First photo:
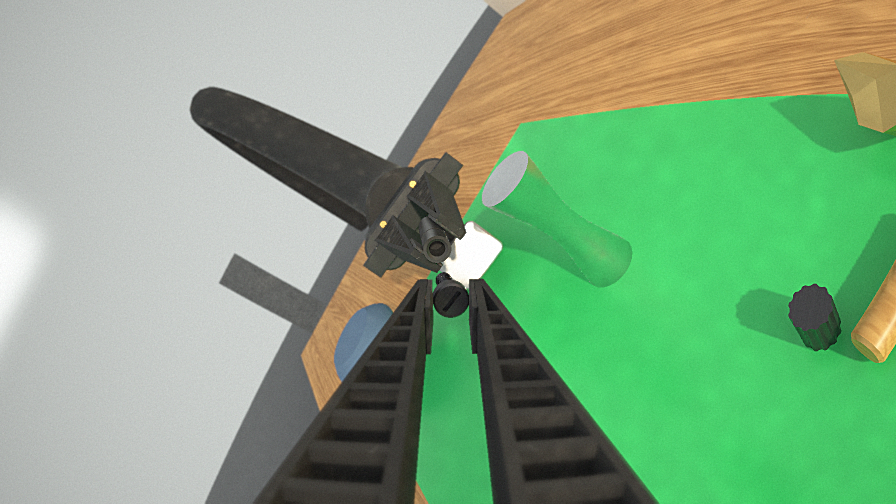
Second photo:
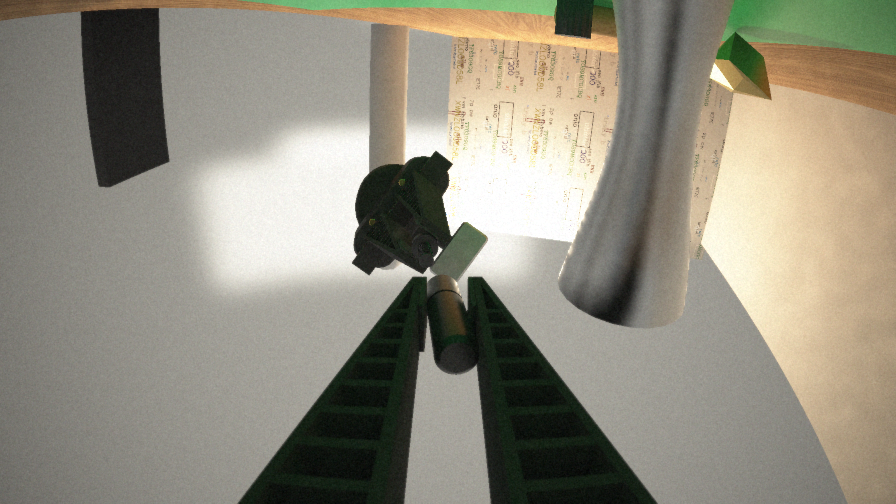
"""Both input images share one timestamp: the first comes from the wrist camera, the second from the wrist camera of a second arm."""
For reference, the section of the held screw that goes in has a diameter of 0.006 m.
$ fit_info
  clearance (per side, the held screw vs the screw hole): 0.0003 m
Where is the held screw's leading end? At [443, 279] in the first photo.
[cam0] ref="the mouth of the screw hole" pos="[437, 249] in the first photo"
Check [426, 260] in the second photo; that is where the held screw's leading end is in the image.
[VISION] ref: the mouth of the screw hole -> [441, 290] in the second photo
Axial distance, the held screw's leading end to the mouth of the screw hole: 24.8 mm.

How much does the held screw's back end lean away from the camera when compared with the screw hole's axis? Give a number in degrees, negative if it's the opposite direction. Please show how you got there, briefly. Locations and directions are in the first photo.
If it were straight, the held screw would be seen about 20° from end-on
It's seen about 19° from end-on
Its back end leans 20 - 19 = 1° towards the camera, so its tip points away from the camera
Answer: -1
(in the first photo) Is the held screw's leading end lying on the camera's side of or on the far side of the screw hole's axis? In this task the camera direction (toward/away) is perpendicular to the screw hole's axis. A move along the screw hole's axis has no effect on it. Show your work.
Tip at [443, 279], screw hole at [437, 249]
Gap along the axis ≈ 24.8 mm
Pushed straight in, it lands at [437, 260]
Its miss has a component of 10.3 px away from the camera
Scale that way ≈ 2.37 px/mm
Offset = 10.3 / 2.37 = 4.3 mm
Answer: far side
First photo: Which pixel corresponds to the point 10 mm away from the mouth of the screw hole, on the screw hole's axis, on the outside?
[439, 256]
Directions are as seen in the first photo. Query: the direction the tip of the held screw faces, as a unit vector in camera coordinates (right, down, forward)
[-0.12, -0.24, 0.96]
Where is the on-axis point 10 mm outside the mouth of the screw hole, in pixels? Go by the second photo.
[439, 280]
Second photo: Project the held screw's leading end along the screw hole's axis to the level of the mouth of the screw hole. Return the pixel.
[430, 283]
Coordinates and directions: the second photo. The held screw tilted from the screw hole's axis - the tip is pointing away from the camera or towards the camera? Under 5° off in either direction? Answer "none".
none
